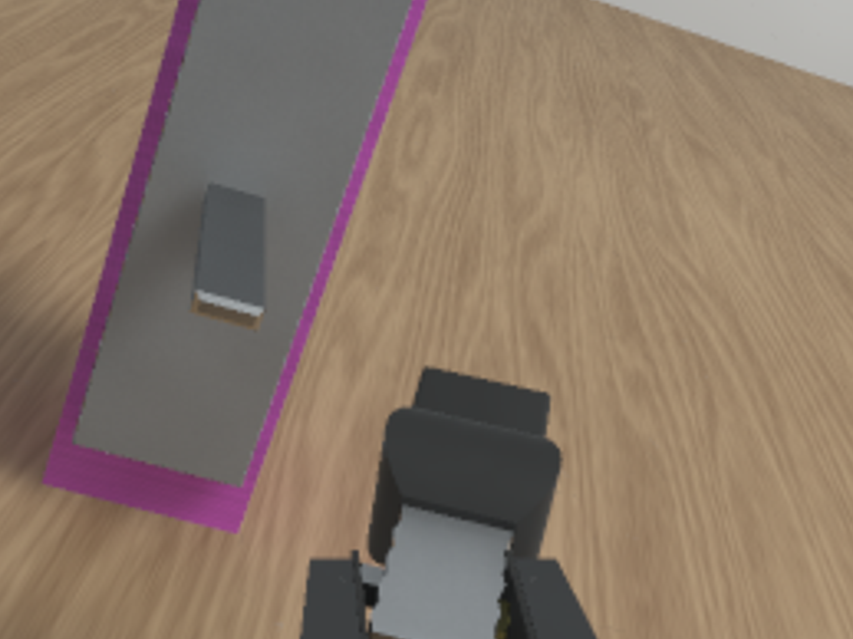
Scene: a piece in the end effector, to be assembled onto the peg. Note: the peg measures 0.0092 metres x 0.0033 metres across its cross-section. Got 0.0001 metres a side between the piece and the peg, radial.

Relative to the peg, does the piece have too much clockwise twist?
No.

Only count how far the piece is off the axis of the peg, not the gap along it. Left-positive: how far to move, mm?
29.5 mm

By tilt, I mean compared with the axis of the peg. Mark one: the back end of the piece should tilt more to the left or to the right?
right

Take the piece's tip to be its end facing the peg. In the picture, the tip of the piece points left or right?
right

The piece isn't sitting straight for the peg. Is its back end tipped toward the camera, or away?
Away

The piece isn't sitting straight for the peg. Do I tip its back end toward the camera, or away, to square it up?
Toward

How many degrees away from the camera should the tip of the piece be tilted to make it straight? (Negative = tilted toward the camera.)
4°

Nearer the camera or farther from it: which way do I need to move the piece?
Nearer the camera.
